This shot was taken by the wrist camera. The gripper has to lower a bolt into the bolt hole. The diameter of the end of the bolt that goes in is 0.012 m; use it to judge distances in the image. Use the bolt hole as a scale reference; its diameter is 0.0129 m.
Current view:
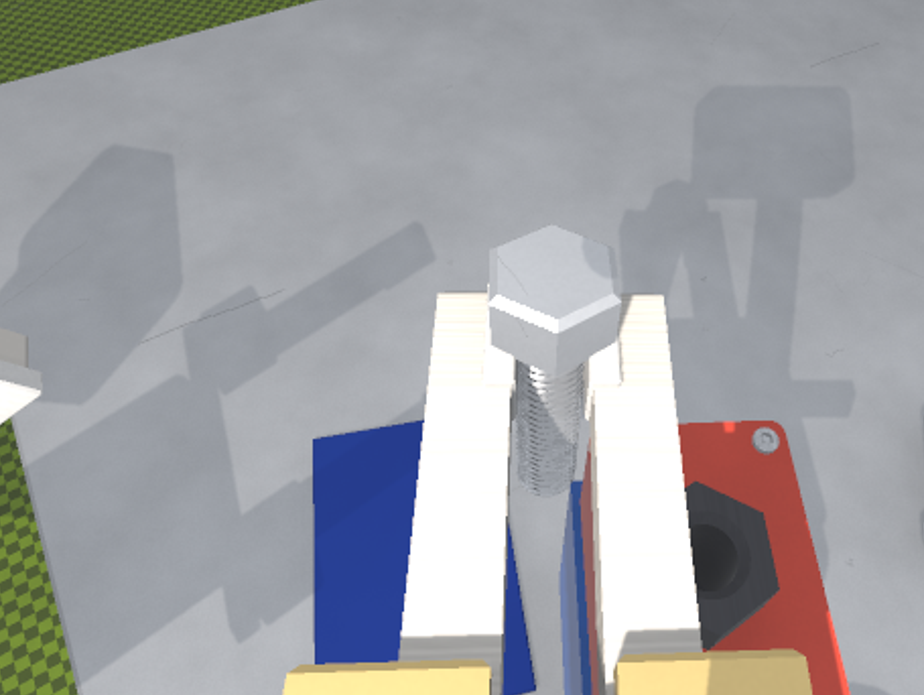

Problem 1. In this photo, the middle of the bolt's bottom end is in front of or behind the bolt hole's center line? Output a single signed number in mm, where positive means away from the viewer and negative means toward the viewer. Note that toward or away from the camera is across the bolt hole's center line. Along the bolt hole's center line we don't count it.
6

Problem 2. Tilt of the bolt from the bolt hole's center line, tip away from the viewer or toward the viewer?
toward

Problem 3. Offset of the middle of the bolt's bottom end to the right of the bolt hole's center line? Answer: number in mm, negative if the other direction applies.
-35

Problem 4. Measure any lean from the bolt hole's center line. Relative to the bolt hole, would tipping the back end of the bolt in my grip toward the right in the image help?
Yes

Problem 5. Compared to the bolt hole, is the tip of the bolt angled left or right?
Right.
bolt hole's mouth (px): (707, 553)
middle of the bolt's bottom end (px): (546, 470)
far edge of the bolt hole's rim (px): (714, 522)
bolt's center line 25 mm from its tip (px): (549, 402)
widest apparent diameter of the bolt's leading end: 57 px
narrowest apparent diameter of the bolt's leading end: 51 px
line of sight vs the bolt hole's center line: 21°
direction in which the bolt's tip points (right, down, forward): [-0.07, 0.68, 0.73]
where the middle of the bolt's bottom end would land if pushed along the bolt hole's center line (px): (546, 472)
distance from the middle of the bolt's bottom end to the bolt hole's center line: 35 mm
